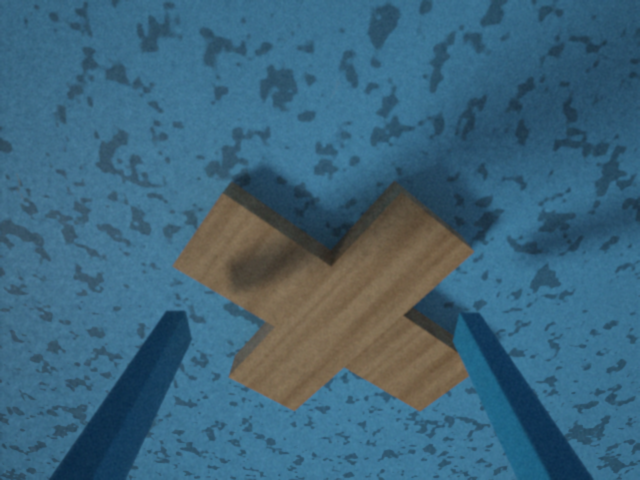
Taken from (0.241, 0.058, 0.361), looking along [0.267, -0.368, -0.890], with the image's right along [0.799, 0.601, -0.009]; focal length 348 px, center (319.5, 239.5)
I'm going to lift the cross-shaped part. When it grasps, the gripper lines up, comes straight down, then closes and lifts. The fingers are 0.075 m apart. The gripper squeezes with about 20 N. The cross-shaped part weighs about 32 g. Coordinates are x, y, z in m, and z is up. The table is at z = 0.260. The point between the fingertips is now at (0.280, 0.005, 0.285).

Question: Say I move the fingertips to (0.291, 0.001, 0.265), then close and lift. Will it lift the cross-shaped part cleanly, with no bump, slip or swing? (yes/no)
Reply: yes

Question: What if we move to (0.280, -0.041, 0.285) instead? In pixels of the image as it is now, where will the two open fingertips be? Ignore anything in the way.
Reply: (123, 411) and (350, 413)

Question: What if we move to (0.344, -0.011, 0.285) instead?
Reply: (334, 440) and (551, 442)
